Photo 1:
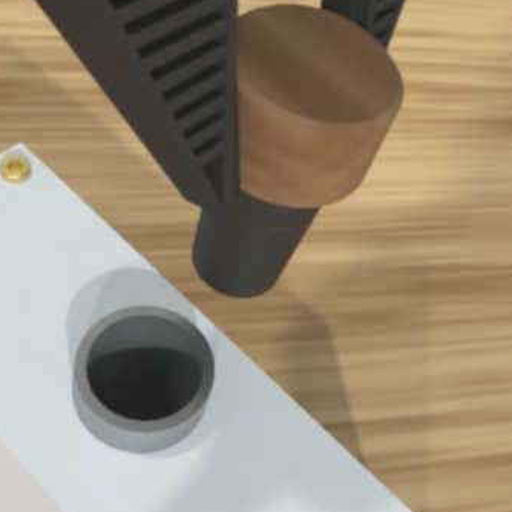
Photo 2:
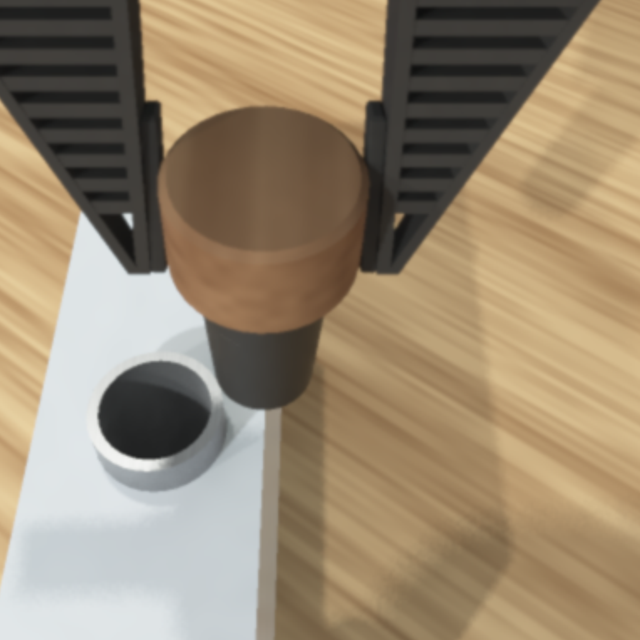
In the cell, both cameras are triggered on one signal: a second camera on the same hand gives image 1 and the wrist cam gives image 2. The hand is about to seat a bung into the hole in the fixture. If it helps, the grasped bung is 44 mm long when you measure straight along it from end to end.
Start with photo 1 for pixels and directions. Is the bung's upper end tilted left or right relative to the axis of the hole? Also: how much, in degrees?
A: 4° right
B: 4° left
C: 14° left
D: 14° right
A
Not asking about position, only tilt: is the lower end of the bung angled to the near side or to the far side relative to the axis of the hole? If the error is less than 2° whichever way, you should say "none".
none
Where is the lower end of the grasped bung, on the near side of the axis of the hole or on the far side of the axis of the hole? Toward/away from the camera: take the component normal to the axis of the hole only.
Far side
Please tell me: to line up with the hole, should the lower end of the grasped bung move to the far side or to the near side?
Near side
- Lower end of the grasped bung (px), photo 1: [236, 259]
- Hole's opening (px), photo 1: [145, 365]
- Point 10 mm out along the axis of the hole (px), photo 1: [151, 332]
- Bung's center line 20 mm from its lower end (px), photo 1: [268, 180]
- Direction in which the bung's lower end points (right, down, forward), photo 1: [-0.27, 0.68, 0.68]
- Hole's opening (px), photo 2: [154, 408]
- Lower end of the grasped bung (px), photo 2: [263, 366]
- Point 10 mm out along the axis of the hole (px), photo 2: [145, 375]
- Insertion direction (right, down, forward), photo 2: [0.06, 0.65, 0.76]
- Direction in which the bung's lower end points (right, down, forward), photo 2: [0.00, 0.61, 0.79]
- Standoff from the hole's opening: 12.2 mm
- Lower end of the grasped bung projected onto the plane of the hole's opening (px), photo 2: [267, 407]
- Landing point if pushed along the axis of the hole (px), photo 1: [225, 300]
